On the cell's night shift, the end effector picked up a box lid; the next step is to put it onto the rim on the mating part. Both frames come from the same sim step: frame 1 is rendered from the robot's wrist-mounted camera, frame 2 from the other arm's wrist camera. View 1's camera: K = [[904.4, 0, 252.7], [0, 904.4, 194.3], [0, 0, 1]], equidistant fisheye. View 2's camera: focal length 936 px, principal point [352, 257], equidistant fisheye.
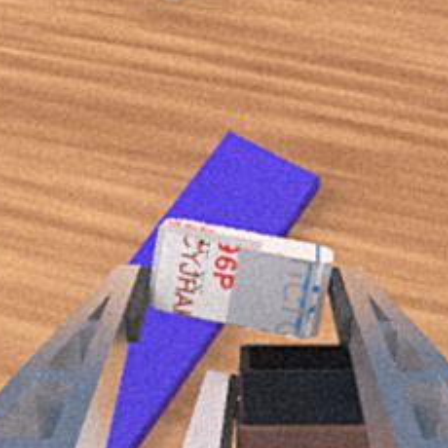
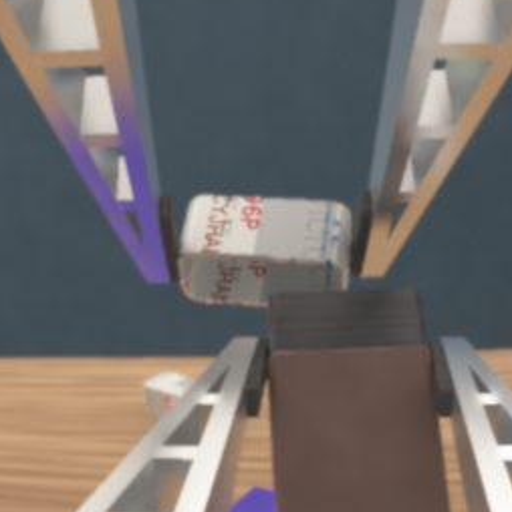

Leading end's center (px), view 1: [233, 313]
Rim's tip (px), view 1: [312, 357]
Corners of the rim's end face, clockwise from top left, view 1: [239, 344], [380, 343], [389, 370], [239, 371]
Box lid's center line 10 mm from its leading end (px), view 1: [243, 258]
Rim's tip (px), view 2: [342, 304]
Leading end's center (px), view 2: [261, 282]
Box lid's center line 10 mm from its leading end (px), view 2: [268, 239]
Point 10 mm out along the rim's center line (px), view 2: [338, 254]
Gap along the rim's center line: 6.8 mm
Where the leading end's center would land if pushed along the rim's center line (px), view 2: [262, 316]
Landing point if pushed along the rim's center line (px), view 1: [233, 348]
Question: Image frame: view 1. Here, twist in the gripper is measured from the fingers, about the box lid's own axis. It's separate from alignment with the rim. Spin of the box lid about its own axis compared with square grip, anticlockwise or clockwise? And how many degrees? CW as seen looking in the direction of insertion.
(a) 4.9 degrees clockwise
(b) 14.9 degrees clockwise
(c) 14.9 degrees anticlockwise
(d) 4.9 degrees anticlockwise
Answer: a
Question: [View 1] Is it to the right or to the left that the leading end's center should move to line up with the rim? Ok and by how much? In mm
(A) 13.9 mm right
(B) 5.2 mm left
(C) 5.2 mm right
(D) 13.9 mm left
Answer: A
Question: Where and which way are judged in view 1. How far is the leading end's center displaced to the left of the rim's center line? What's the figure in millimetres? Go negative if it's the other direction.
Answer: 13.9
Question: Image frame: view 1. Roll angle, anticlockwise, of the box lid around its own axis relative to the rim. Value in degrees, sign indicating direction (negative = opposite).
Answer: -5.5
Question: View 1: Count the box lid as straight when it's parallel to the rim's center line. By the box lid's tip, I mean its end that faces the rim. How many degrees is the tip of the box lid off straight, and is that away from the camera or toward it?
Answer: 8.8°, toward the camera
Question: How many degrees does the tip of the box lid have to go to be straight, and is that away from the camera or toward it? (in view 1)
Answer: 8.8°, away from the camera
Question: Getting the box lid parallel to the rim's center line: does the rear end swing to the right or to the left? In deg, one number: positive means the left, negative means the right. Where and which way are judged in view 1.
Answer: 9.7
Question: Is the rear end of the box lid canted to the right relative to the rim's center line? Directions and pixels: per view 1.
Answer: Yes
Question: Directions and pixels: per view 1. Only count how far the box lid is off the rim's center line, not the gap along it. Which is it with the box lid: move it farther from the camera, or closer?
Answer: Move it closer to the camera, 3.2 mm.
